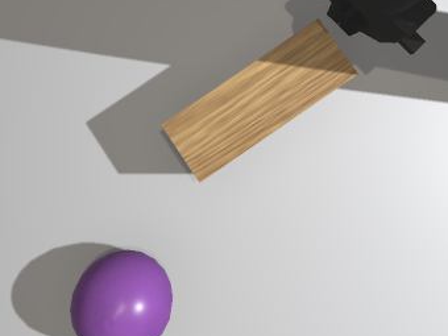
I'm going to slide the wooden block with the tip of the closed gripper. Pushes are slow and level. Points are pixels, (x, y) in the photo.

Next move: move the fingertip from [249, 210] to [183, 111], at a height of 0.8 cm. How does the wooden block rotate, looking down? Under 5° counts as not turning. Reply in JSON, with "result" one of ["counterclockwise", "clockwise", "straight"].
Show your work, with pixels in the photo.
In the photo, it goes mostly up.
The center of mass is at [257, 102].
The push's line passes left of the center of mass.
Pushing up, left of the center of mass, turns it clockwise.
Answer: {"result": "clockwise"}
